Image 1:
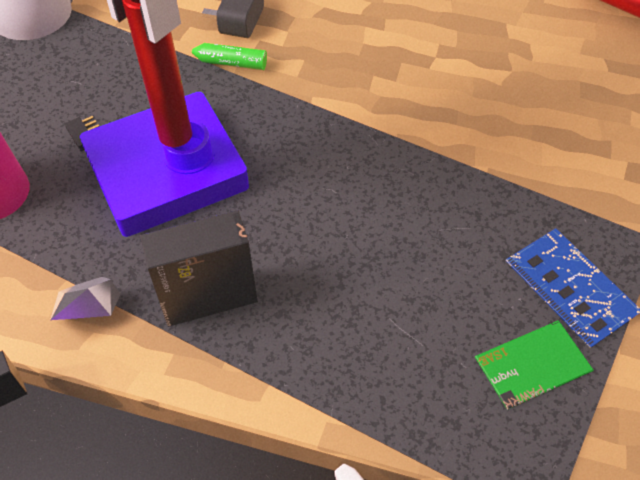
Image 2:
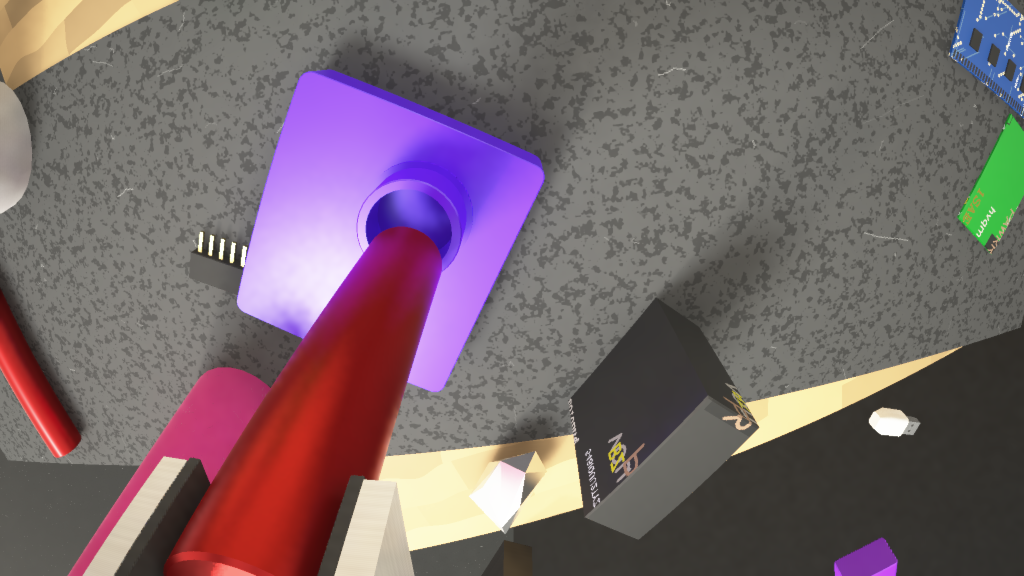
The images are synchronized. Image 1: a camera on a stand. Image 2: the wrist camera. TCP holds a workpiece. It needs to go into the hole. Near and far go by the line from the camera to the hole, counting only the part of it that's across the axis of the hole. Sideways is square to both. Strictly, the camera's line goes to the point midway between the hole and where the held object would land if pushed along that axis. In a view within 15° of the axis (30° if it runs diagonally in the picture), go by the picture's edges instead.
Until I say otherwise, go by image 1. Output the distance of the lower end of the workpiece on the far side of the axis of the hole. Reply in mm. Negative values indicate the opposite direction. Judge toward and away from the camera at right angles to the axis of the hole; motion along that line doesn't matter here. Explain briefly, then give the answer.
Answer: Image 1: tip at (175, 134), hole at (185, 136)
Image 2: tip at (403, 263), hole at (408, 232)
Let g be the gap along the axis, d the offset away from image 1's camera, and s the offset to the right in image 1
s ≈ -6.0 mm
In image 1 it looks 2.2 mm out along the axis: 0.68 g + 0.73 d + 0.01 s = 2.2
In image 2 it looks 3.4 mm across the axis (right is positive): -1.0 d + 0.07 s = 3.4
Solving: g = 7.4 mm, d = -3.8 mm
Answer: -3.8
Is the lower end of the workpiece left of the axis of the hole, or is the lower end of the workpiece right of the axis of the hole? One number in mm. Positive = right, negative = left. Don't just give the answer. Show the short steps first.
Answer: Tip at (175, 134), hole at (185, 136)
Gap along the axis ≈ 7.3 mm
Pushed straight in, it lands at (177, 142)
Its miss has a component of 9.1 px left
Scale that way ≈ 1.53 px/mm
Offset = 9.1 / 1.53 = 5.9 mm
Answer: -5.9
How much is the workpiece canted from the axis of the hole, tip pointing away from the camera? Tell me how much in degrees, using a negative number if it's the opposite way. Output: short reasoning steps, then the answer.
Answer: If it were straight, the workpiece would be seen about 43° from end-on
It's seen about 43° from end-on
Its back end leans 43 - 43 = 0°
Answer: 0
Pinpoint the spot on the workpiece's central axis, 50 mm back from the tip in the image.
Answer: (162, 78)
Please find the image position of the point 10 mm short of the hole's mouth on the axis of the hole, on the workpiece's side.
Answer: (182, 125)
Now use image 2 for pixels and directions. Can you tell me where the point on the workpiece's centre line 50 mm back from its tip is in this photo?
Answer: (358, 354)
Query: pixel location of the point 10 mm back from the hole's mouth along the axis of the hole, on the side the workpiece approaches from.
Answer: (401, 243)
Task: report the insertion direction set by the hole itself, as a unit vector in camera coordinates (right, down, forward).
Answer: [0.00, -0.39, 0.92]
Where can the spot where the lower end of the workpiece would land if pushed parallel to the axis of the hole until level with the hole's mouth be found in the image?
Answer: (408, 254)
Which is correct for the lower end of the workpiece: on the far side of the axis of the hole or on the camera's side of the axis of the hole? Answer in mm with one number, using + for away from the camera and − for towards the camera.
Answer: 6.3
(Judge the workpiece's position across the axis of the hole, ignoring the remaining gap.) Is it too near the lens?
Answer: No
